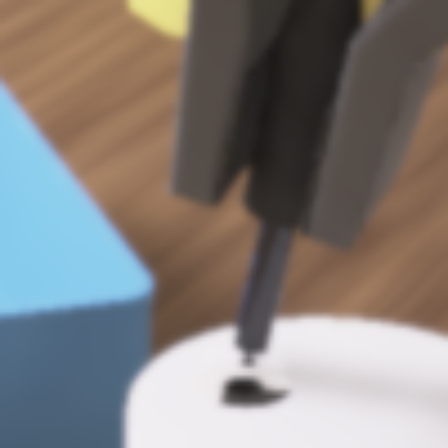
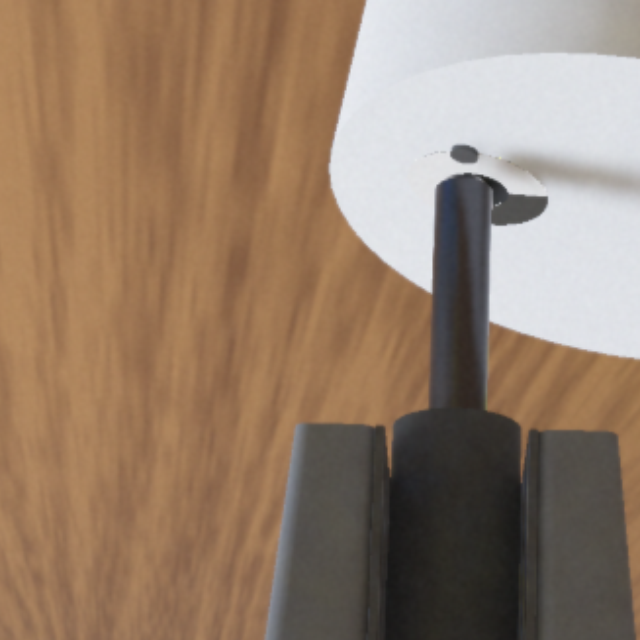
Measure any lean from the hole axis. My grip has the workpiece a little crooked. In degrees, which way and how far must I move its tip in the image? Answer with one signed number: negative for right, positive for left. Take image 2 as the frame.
-9.6°

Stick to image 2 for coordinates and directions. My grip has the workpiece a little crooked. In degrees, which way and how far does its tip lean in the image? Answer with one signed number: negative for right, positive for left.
9.6°

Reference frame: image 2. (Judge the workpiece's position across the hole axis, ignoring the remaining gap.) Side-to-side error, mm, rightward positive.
-1.1 mm

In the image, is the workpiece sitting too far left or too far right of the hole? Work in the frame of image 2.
Left

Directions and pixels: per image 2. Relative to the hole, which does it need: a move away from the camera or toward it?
away

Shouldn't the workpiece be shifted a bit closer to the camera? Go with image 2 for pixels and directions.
No

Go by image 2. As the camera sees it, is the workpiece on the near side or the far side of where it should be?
the near side
